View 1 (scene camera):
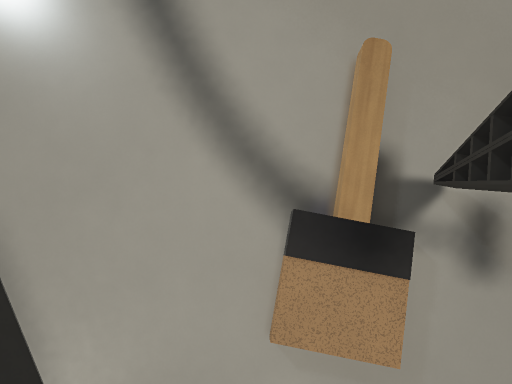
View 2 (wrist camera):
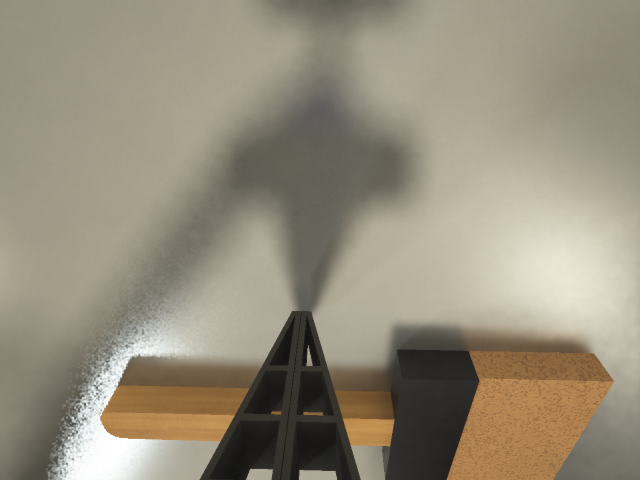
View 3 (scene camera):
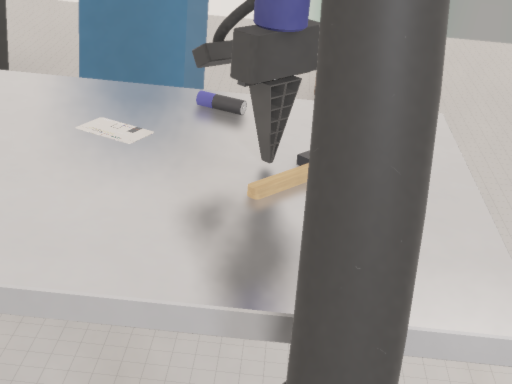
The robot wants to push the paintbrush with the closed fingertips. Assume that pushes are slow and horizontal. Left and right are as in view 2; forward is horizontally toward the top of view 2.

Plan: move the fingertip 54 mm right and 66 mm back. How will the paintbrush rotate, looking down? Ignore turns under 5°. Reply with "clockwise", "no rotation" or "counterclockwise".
no rotation
